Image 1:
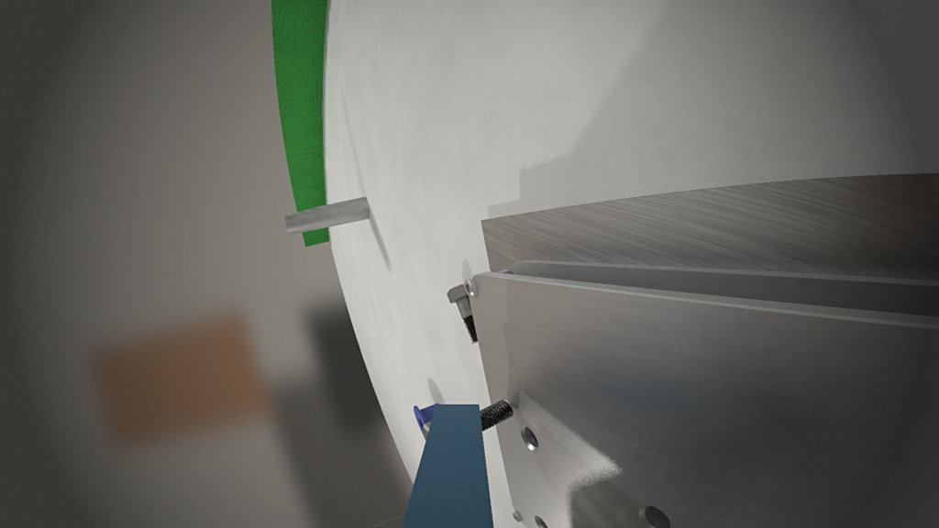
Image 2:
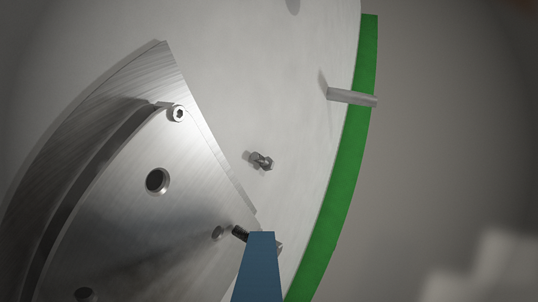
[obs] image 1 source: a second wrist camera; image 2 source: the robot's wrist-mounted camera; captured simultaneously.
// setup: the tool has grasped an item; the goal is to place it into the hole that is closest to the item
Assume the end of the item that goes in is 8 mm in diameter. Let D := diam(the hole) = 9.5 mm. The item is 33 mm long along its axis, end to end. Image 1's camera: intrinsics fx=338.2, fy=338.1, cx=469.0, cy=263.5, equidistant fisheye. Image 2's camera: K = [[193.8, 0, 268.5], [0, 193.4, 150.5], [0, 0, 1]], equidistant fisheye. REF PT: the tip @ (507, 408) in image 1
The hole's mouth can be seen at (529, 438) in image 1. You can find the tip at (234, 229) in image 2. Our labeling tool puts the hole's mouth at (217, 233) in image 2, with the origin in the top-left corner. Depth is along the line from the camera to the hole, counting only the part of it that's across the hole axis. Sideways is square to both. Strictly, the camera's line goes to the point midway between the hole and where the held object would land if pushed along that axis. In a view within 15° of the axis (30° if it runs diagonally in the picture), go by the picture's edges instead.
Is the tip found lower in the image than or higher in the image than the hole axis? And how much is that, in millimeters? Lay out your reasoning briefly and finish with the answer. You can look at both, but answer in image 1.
Tip at (507, 408), hole at (529, 438)
Gap along the axis ≈ 2.2 mm
Pushed straight in, it lands at (512, 405)
Its miss has a component of 37.2 px up in the image
Scale that way ≈ 2.53 px/mm
Offset = 37.2 / 2.53 = 14.7 mm
So: Higher, 14.7 mm
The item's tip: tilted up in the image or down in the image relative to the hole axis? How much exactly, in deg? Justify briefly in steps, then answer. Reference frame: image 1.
Tip at (507, 408)
10 mm back along its center line: (486, 418)
If it were straight, that would be at (485, 418)
The difference has a component of 0.4 px down in the image
At about 2.63 px/mm, that's 0.4 / 2.63 = 0.2 mm
Its rear end leans asin(0.2 / 10) = 1° that way, so its tip points up in the image
So: Up, 1°
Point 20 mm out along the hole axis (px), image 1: (483, 462)
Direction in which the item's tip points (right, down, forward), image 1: [0.85, -0.20, 0.49]
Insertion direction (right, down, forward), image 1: [0.87, -0.23, 0.43]
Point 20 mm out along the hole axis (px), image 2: (245, 248)
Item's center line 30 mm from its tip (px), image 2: (273, 252)
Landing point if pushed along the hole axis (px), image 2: (232, 228)
